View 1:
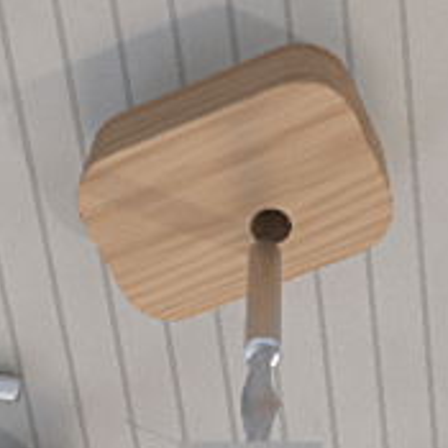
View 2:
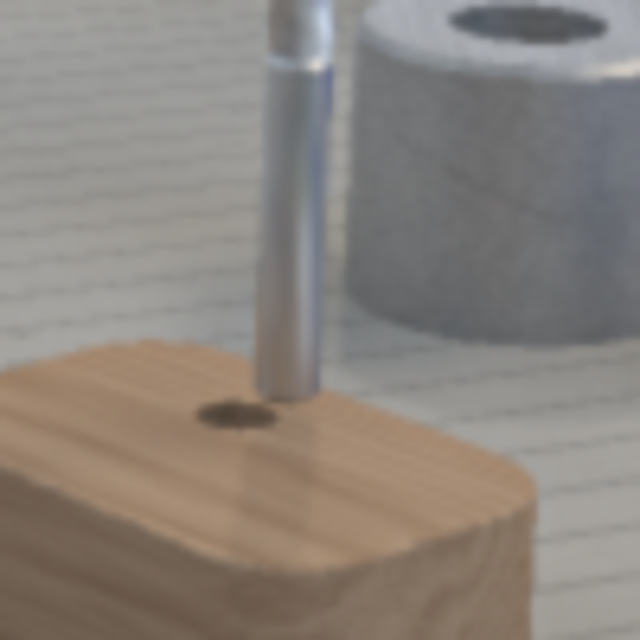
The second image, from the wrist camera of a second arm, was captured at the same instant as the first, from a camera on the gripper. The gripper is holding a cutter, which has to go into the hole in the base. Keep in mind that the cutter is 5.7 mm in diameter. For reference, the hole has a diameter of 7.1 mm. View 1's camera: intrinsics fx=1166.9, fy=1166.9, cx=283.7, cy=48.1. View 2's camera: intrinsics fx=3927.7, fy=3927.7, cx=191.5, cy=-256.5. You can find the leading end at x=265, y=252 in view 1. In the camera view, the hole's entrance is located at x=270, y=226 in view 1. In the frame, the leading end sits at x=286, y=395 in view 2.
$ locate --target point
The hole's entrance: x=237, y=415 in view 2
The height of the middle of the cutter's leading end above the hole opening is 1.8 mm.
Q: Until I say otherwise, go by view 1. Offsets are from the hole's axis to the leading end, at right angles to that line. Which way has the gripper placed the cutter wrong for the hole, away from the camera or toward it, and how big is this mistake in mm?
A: Away from the camera, 4 mm.

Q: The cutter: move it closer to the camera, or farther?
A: Closer
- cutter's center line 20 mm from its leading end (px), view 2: x=295, y=166
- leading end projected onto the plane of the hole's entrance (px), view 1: x=265, y=247
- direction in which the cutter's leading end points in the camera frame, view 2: [-0.03, 0.98, 0.18]
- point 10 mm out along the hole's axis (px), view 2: x=241, y=302
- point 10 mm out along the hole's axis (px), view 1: x=270, y=256
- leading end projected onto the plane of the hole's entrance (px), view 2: x=285, y=415
